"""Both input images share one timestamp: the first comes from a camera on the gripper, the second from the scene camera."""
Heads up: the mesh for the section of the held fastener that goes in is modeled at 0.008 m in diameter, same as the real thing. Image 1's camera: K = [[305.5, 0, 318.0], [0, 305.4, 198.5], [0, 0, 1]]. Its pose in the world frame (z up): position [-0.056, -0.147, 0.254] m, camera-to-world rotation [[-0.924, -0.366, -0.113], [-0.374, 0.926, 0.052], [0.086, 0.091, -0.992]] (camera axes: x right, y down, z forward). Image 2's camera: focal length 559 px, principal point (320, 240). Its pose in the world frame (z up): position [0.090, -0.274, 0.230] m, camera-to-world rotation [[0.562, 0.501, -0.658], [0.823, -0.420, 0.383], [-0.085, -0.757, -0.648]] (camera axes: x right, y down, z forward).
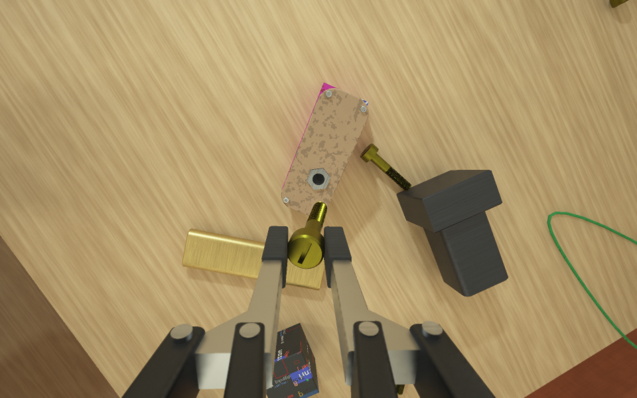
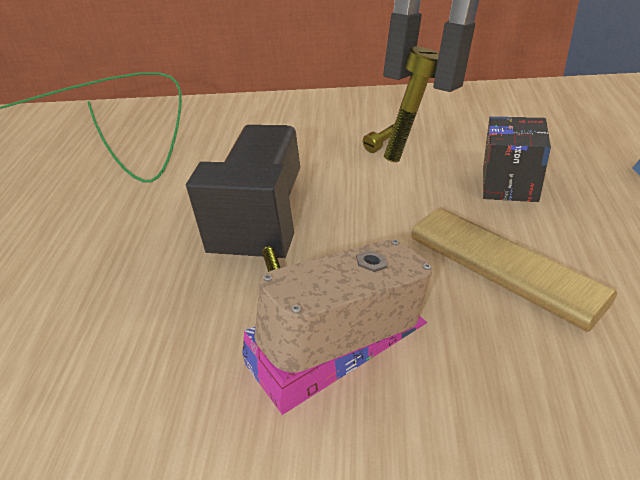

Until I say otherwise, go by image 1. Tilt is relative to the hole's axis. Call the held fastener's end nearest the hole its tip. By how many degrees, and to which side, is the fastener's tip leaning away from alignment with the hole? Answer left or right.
7 degrees, right
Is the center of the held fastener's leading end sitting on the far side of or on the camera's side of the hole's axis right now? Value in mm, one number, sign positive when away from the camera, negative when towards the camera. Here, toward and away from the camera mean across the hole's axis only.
1
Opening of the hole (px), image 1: (318, 179)
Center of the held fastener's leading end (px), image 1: (320, 208)
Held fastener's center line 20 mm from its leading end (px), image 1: (315, 223)
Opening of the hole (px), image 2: (371, 259)
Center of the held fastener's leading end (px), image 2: (391, 158)
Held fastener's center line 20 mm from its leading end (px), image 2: (405, 118)
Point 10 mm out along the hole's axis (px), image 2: (375, 243)
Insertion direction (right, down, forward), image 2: [-0.14, 0.84, 0.52]
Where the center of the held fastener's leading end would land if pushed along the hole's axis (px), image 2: (369, 257)
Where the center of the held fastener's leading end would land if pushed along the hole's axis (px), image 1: (321, 180)
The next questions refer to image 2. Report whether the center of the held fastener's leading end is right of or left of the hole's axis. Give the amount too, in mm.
1 mm left
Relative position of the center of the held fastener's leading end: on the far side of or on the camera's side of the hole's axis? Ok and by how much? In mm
1 mm to the far side
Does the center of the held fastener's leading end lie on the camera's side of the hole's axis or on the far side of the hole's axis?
Far side
